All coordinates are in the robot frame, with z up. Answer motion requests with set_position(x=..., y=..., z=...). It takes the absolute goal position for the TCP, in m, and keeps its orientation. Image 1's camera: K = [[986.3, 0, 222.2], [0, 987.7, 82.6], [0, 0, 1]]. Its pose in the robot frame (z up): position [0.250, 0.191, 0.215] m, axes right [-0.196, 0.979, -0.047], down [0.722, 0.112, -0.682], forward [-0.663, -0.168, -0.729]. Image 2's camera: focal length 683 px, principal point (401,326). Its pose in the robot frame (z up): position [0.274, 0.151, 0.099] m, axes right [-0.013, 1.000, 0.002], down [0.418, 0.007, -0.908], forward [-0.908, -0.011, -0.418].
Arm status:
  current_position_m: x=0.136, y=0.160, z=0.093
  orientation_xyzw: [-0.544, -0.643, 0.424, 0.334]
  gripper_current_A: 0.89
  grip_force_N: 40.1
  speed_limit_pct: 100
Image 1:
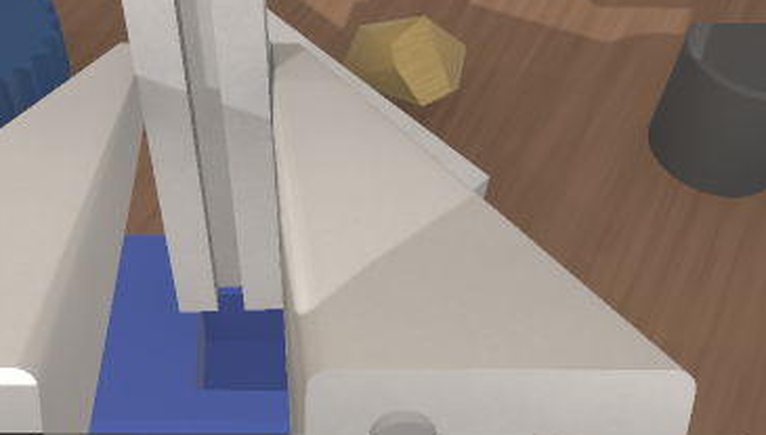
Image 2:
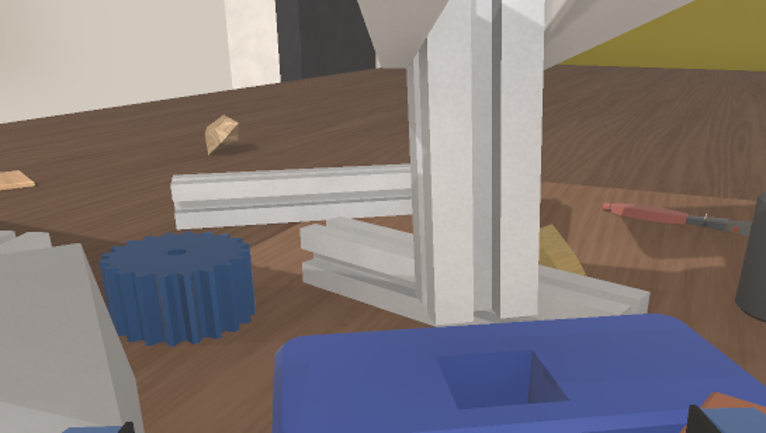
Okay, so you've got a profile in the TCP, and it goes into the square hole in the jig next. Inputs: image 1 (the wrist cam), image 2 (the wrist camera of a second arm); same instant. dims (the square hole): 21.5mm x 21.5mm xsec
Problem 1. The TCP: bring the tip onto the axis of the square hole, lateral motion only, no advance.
set_position(x=0.144, y=0.165, z=0.093)
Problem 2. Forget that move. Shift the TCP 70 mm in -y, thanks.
set_position(x=0.136, y=0.090, z=0.093)
